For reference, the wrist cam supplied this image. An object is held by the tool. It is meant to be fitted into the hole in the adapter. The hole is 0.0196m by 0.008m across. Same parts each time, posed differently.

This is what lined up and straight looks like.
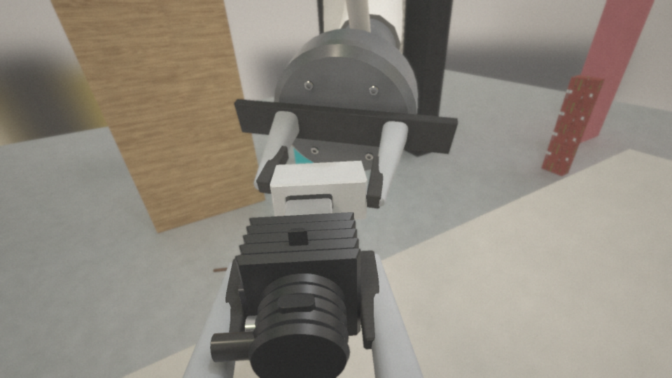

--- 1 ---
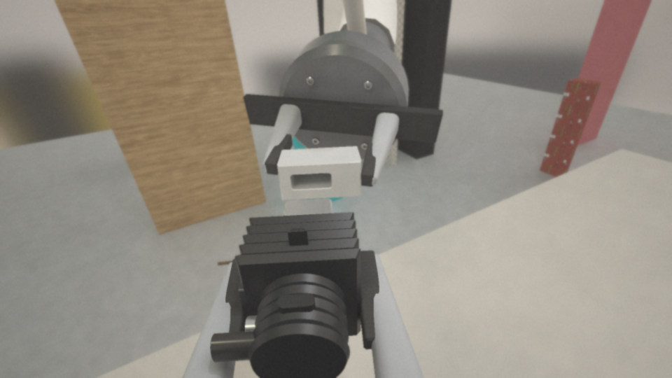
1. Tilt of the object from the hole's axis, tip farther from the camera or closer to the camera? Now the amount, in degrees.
0.6° closer
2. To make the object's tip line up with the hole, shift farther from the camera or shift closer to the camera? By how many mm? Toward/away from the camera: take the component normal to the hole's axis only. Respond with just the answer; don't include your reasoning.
0.0 mm

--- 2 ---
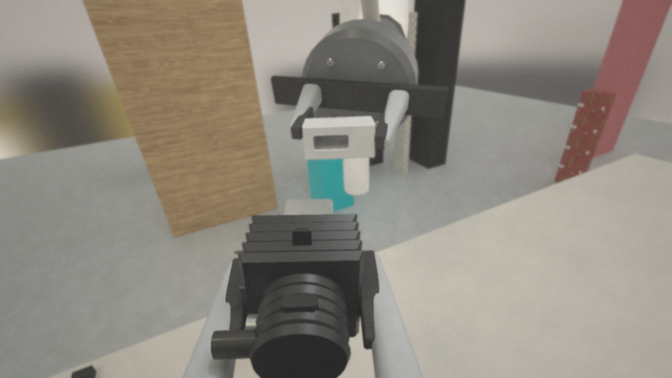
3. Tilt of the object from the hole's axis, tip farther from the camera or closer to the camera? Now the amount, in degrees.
2.5° closer
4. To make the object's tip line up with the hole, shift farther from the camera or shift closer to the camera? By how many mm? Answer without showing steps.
12.6 mm closer

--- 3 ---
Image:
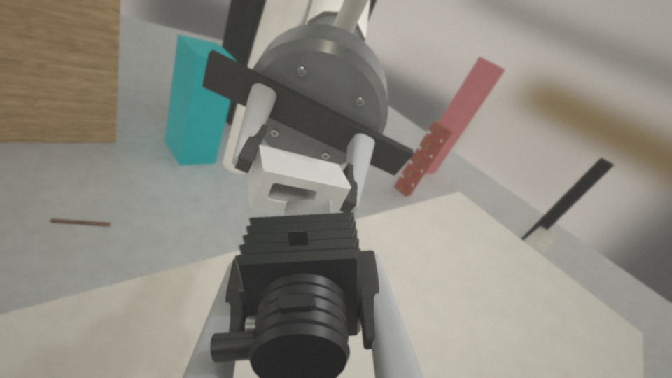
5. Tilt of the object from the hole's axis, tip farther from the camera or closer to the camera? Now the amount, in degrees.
9.9° farther
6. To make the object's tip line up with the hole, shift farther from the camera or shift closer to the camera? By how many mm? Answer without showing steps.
3.7 mm closer

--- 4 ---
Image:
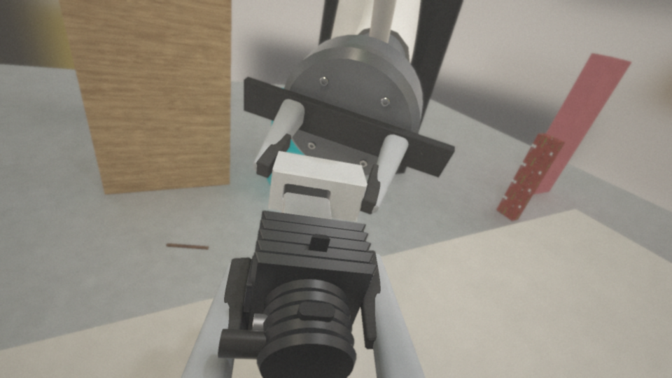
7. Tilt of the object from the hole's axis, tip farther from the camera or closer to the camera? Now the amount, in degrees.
3.5° closer
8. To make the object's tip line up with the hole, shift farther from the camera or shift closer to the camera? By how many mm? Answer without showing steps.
0.4 mm closer

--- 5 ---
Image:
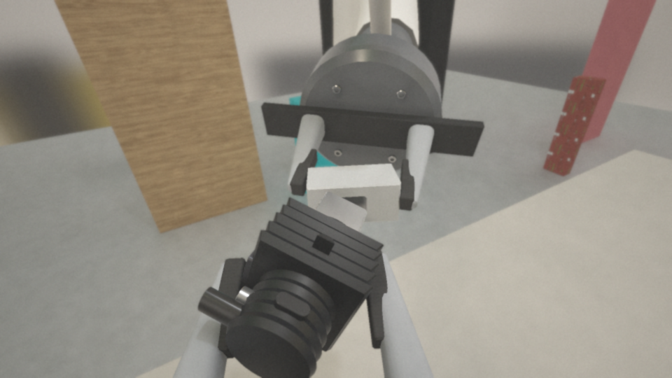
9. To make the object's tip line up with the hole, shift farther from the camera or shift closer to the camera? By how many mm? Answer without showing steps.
2.8 mm farther

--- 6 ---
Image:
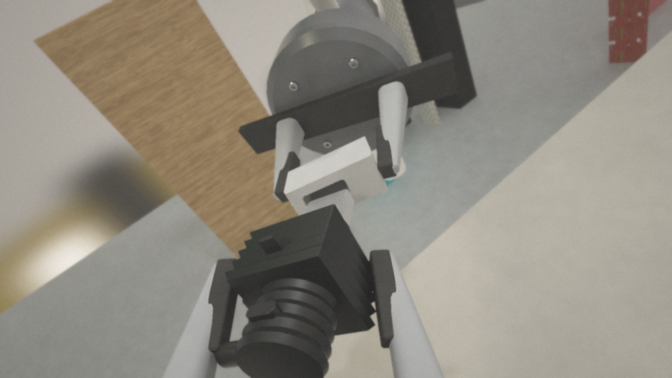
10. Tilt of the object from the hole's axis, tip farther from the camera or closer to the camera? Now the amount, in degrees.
3.9° closer
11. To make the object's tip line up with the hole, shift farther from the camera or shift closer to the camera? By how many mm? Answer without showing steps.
0.4 mm closer

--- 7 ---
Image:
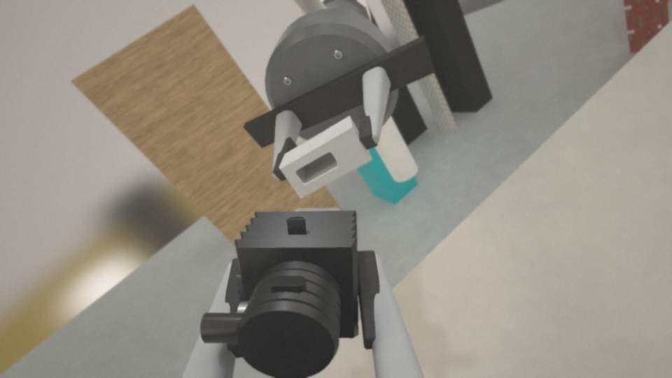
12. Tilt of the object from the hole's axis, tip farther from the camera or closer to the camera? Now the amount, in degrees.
4.6° farther
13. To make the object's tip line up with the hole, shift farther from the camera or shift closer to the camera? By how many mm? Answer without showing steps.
11.9 mm closer
